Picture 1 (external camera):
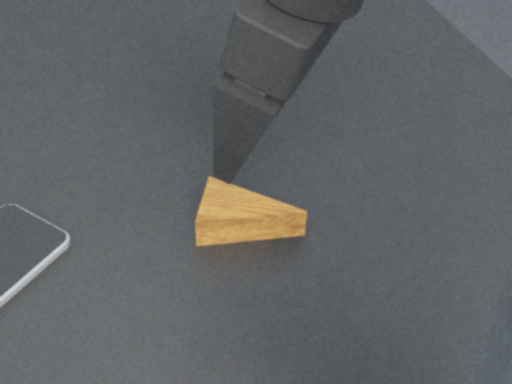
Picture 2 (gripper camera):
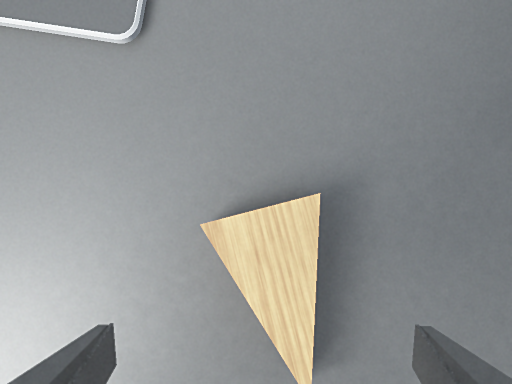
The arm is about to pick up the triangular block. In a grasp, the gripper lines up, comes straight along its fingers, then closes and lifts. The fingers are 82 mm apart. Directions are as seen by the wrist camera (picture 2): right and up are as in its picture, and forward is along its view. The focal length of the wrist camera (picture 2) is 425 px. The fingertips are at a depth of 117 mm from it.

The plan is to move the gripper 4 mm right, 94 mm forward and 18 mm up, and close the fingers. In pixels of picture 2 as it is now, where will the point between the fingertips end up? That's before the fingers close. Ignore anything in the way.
(267, 240)

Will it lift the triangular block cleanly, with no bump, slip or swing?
Yes.

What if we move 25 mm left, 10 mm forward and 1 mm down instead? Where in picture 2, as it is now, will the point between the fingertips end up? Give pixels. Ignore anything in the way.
(177, 336)

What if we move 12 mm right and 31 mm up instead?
(306, 230)
